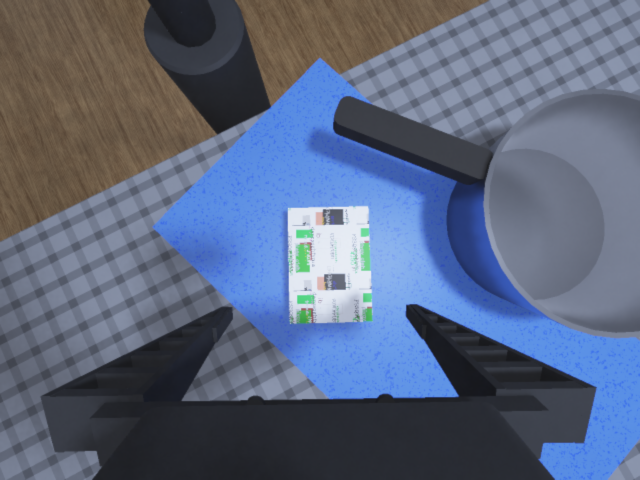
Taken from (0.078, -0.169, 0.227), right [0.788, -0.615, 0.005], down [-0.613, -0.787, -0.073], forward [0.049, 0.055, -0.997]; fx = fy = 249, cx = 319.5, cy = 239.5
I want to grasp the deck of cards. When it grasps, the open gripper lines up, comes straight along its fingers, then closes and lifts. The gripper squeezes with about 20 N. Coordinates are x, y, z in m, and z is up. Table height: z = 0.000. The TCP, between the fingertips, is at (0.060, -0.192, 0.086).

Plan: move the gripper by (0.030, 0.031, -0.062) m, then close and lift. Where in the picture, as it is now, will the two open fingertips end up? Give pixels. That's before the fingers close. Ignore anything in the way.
(266, 243) and (383, 241)

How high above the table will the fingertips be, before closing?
0.023 m

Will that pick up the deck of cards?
No.
